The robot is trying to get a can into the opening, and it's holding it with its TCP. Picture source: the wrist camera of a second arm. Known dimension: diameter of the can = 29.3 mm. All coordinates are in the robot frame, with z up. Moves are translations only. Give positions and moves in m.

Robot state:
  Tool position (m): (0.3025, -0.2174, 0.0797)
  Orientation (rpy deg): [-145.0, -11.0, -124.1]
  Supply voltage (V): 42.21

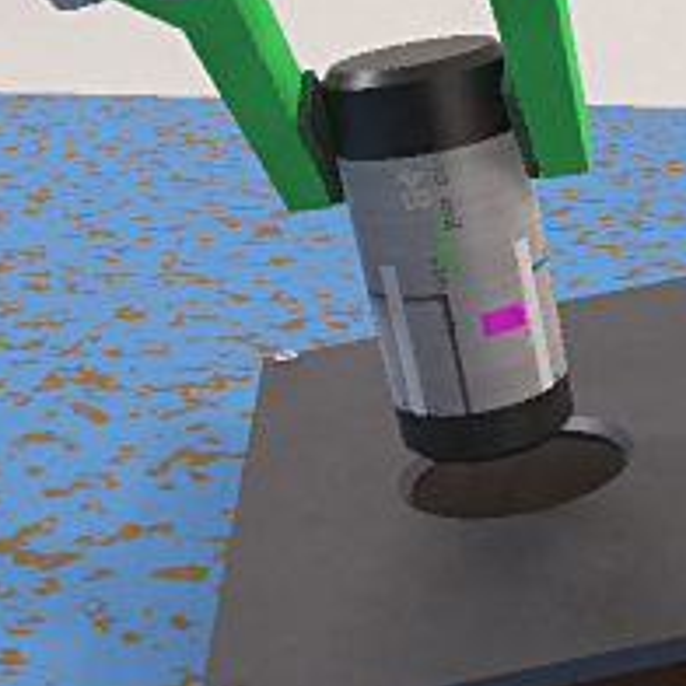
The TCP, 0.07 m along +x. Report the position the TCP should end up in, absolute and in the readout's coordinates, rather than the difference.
(0.3725, -0.2174, 0.0797)
